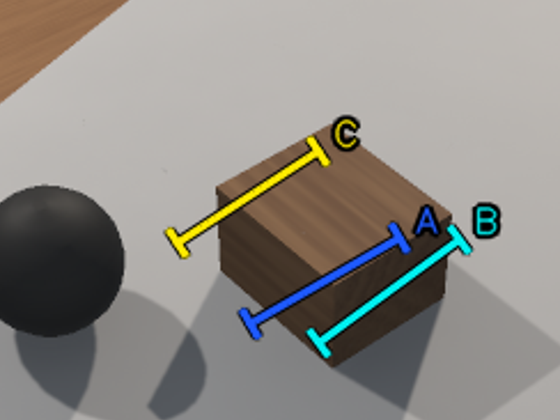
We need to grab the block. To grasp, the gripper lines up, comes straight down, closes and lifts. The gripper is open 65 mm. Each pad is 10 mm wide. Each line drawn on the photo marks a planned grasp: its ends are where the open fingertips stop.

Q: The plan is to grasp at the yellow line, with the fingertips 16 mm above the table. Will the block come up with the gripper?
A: No
